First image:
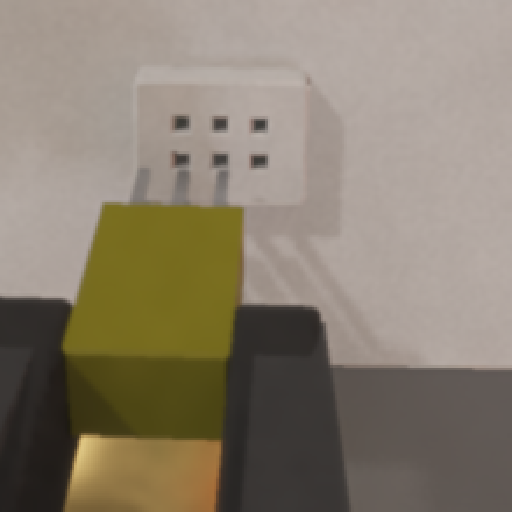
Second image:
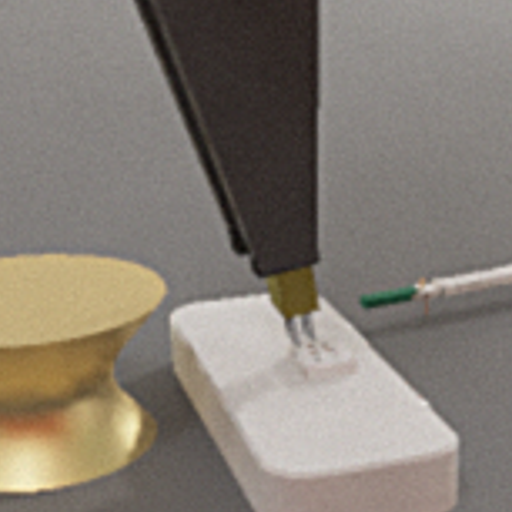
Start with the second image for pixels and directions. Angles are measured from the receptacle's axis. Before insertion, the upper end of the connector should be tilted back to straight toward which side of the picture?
Right
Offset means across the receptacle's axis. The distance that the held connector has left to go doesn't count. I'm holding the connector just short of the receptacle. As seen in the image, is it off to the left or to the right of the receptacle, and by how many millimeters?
To the left, 4.2 mm
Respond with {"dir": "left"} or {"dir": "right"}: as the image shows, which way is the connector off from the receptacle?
{"dir": "left"}
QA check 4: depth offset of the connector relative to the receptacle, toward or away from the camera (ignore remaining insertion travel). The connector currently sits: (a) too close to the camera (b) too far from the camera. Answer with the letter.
b
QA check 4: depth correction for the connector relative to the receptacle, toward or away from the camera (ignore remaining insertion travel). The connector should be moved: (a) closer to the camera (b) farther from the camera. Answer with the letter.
a
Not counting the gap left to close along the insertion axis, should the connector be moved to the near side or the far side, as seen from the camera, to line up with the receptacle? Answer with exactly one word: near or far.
near
